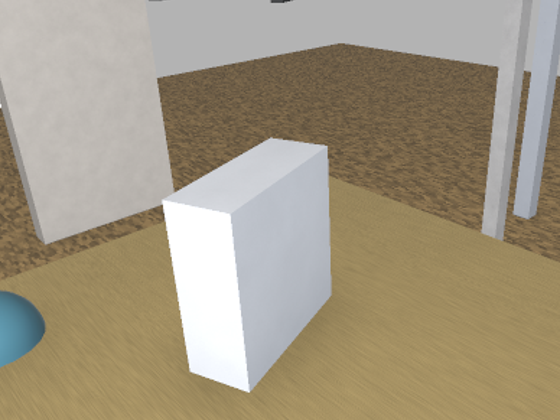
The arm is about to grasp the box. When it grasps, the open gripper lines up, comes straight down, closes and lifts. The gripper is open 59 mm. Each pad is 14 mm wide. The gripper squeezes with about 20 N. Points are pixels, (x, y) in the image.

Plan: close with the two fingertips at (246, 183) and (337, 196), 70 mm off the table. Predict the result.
It's held firmly, and lifts cleanly.
